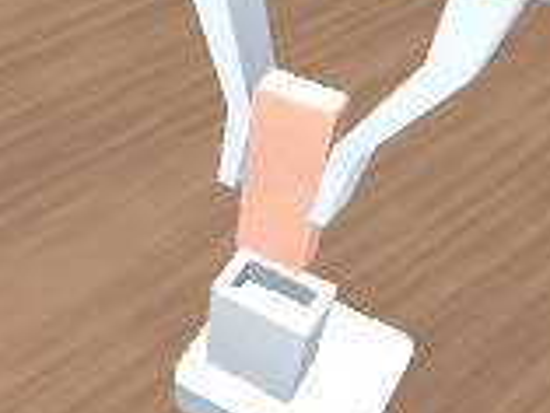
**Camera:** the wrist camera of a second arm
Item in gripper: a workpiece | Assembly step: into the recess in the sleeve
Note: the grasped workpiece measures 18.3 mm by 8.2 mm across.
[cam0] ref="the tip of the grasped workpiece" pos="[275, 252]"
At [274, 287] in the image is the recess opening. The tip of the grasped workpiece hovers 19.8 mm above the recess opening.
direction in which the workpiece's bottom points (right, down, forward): [-0.02, 0.61, 0.79]
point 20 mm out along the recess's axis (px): [284, 240]
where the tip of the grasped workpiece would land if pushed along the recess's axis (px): [266, 298]
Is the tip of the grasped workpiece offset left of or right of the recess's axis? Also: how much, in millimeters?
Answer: 1.7 mm left
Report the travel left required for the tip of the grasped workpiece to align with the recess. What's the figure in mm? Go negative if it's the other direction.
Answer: -1.7
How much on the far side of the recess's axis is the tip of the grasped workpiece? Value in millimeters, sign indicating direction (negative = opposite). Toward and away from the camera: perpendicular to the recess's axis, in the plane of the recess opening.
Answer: -4.3
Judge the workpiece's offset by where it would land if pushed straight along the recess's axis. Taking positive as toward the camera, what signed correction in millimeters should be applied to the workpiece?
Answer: -4.3 mm
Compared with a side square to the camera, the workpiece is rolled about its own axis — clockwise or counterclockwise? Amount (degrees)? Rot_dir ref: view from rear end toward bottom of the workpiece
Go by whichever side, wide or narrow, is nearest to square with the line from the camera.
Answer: 19° clockwise
